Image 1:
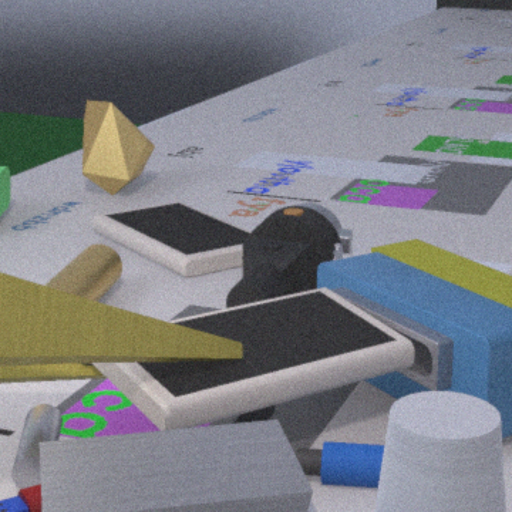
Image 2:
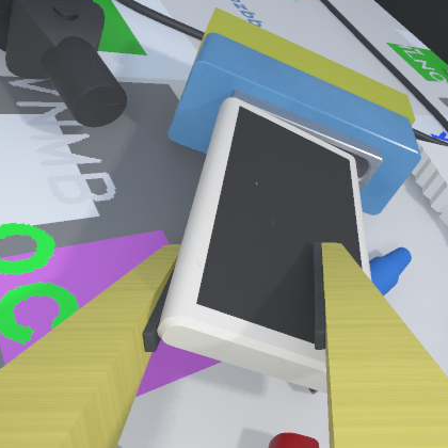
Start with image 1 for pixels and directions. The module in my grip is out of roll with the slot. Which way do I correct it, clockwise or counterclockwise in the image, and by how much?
Counterclockwise, by 5°.
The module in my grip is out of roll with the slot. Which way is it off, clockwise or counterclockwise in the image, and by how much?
Clockwise, by 5°.
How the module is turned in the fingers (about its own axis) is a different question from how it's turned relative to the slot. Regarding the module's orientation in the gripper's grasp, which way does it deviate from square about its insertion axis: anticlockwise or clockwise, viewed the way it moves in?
Clockwise
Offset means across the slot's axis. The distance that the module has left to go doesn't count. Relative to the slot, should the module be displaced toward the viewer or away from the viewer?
Toward the viewer
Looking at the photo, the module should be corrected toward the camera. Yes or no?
Yes
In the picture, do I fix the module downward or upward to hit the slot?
Fix it downward in the picture.
